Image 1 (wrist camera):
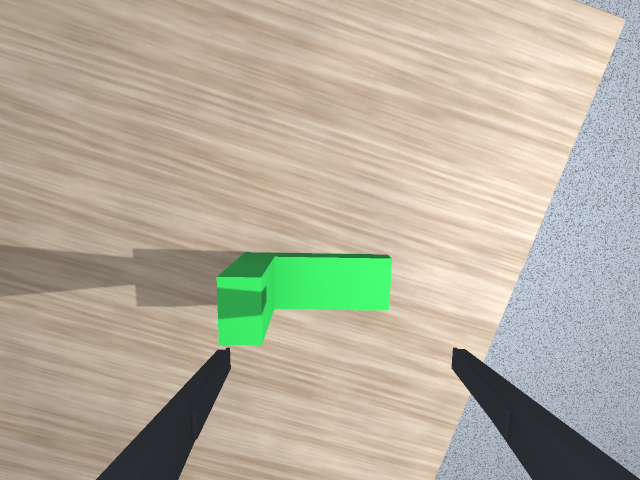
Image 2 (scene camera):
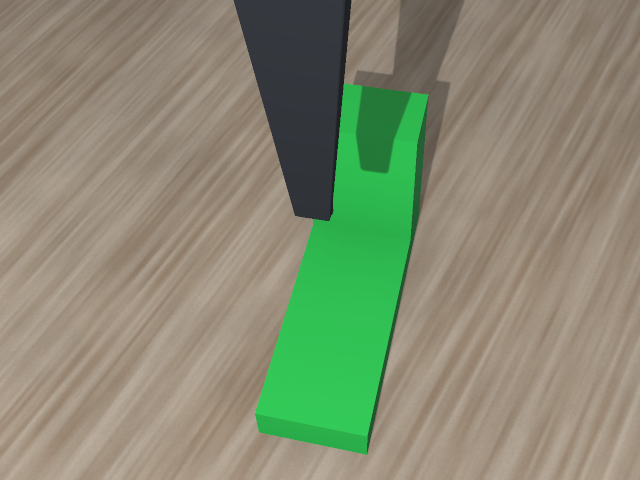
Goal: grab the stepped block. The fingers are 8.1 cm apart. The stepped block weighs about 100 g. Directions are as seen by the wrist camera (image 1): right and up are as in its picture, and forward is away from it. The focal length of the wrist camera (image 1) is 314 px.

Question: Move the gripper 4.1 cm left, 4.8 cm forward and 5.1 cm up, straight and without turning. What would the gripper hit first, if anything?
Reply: Nothing
